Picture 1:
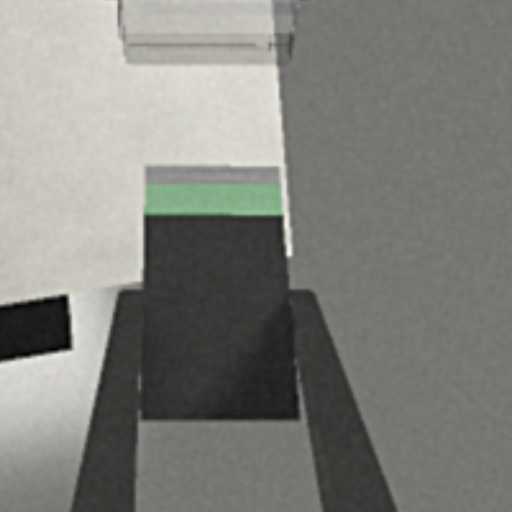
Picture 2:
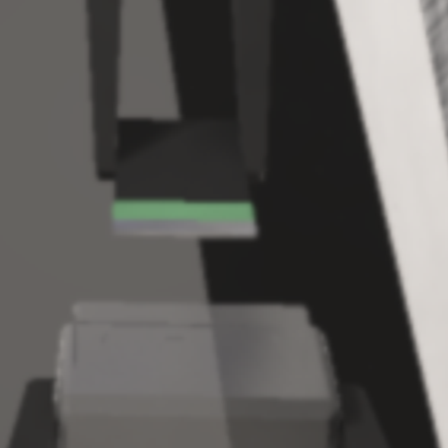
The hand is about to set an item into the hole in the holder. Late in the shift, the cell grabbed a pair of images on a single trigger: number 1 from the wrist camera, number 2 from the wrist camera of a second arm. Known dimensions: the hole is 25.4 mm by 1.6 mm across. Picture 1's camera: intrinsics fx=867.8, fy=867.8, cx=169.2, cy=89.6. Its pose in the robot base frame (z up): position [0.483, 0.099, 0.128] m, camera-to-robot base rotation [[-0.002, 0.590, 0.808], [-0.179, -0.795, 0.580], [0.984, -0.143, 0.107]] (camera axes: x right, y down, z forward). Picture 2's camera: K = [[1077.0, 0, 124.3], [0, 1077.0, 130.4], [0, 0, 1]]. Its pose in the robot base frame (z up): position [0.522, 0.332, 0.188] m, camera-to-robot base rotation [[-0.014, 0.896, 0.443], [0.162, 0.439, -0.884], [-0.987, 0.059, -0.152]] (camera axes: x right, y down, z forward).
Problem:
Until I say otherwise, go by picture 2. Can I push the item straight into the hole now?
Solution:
Yes. It's lined up and straight, so guide it straight in.

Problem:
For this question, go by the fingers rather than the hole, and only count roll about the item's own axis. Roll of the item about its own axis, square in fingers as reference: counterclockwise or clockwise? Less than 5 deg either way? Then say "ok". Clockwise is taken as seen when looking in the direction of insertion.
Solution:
ok
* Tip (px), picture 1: [212, 166]
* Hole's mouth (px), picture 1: [208, 49]
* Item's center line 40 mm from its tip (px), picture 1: [219, 386]
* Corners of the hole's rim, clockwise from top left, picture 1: [145, 46], [271, 47], [270, 52], [145, 51]
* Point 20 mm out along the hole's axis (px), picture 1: [210, 132]
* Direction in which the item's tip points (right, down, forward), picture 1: [0.00, -0.81, 0.59]
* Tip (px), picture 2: [184, 233]
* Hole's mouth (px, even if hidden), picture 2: [189, 332]
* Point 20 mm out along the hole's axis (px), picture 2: [185, 258]
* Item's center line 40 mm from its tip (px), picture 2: [177, 130]
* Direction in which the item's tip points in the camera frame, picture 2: [-0.02, 0.44, -0.90]
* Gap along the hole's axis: 28 mm
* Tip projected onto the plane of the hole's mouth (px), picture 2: [189, 332]
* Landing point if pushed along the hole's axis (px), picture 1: [208, 49]
